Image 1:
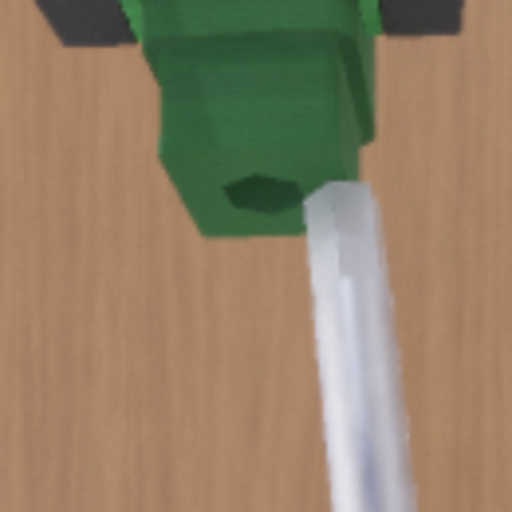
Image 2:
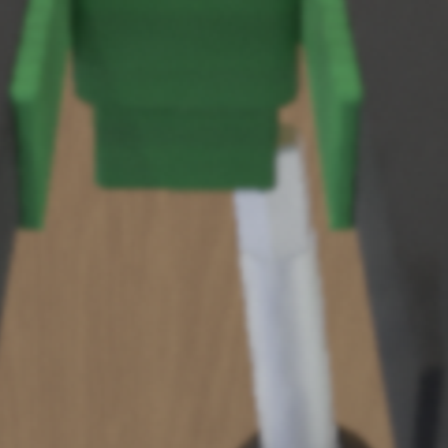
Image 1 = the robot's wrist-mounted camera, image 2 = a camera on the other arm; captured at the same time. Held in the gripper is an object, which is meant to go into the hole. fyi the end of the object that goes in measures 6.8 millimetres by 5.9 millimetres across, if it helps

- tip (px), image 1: (342, 199)
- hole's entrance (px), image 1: (265, 195)
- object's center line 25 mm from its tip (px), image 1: (369, 460)
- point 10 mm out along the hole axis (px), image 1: (263, 304)
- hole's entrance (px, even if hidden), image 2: (188, 127)
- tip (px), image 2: (266, 135)
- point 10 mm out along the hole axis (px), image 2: (188, 218)
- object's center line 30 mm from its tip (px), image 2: (298, 430)
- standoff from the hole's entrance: 0.7 mm
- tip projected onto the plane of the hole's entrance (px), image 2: (266, 128)
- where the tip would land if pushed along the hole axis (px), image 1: (342, 192)
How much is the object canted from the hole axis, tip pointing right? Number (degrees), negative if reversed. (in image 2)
-7
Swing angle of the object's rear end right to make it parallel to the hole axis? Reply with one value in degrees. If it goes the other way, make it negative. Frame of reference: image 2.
-7
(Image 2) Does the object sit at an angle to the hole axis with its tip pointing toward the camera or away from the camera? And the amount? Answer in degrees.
away, 9°
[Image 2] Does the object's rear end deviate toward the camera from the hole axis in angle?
yes
